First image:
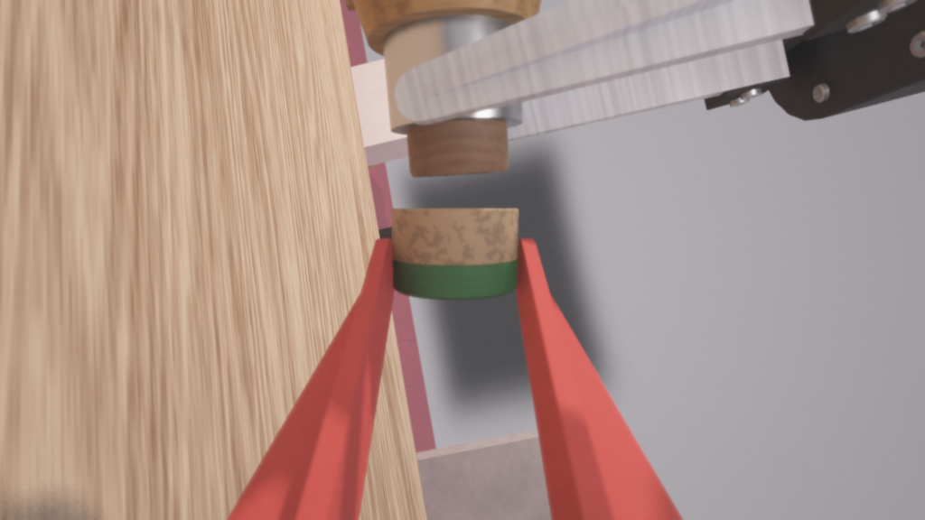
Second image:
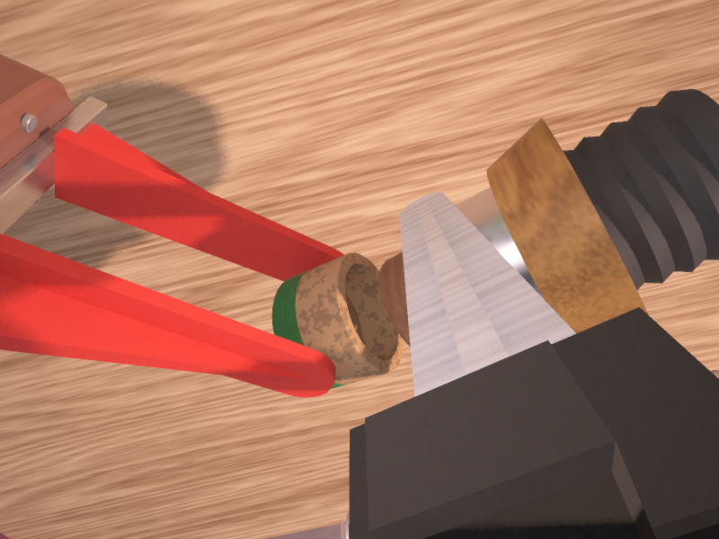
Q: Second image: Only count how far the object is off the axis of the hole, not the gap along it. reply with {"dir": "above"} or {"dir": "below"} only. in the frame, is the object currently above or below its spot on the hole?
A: {"dir": "below"}
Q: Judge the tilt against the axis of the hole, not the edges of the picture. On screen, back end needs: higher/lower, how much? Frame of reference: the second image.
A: Lower, 5°
